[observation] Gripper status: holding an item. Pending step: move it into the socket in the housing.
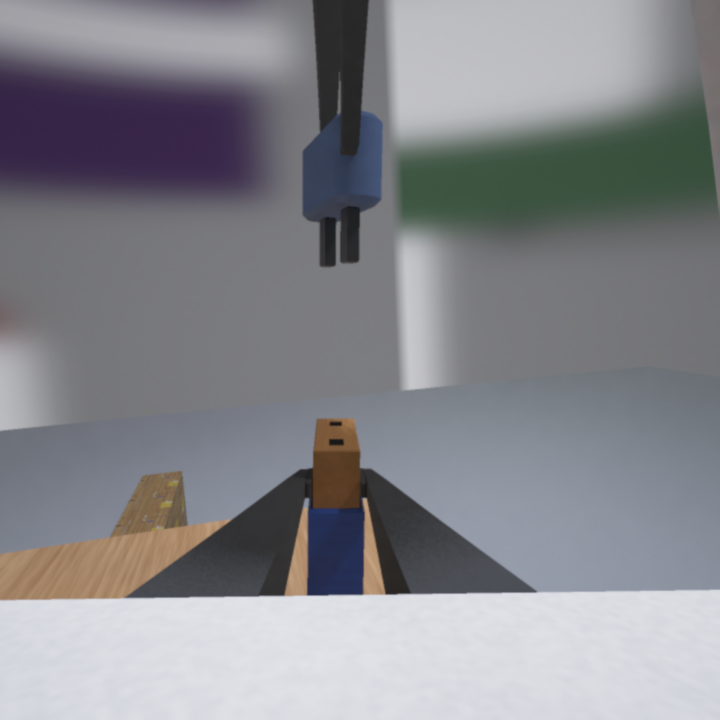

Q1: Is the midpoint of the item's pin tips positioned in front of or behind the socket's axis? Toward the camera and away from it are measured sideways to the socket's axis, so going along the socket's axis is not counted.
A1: Behind
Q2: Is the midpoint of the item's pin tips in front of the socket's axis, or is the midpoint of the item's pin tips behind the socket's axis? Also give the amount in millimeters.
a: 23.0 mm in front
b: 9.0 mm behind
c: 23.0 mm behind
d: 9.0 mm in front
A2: b
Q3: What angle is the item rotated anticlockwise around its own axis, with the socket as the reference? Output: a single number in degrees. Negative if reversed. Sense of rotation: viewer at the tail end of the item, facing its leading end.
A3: 18
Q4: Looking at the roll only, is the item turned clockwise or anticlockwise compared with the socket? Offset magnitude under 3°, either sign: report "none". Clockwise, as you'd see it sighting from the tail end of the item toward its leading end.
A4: Anticlockwise
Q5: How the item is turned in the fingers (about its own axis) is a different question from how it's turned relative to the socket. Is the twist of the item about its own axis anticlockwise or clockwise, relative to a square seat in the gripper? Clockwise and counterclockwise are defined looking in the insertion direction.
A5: Anticlockwise
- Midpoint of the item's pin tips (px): (337, 265)
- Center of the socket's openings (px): (336, 432)
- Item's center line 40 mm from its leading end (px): (339, 137)
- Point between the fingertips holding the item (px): (337, 175)
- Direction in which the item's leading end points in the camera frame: [-0.02, 0.99, 0.12]
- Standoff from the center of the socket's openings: 53.9 mm
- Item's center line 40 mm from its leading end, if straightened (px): (339, 137)
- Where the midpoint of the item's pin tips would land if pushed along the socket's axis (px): (336, 425)
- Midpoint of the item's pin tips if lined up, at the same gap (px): (337, 263)
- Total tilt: 0°
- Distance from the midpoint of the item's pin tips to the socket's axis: 9.0 mm
